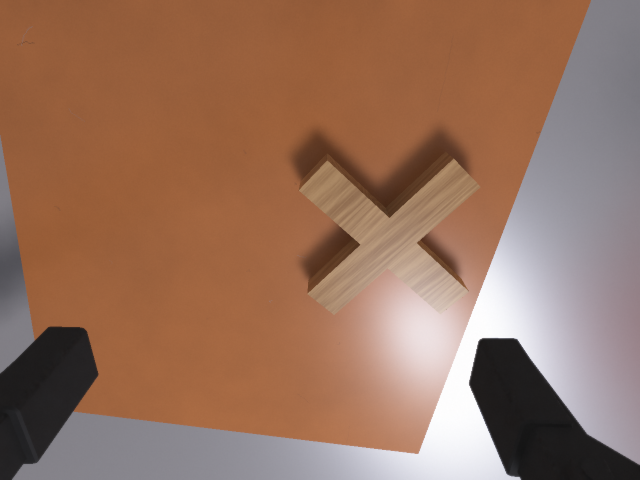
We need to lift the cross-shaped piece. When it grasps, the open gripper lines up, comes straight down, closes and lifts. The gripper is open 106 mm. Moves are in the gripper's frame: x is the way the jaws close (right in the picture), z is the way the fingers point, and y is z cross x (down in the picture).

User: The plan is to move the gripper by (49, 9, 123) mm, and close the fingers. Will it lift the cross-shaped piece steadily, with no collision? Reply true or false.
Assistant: true

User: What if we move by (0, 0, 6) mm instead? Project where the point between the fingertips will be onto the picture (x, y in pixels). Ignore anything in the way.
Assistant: (284, 343)

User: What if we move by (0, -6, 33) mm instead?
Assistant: (291, 279)

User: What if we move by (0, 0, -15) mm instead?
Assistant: (277, 398)

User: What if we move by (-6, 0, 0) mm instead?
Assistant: (259, 355)

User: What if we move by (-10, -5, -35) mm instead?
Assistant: (217, 454)

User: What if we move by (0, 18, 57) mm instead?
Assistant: (296, 298)

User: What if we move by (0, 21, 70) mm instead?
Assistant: (298, 288)
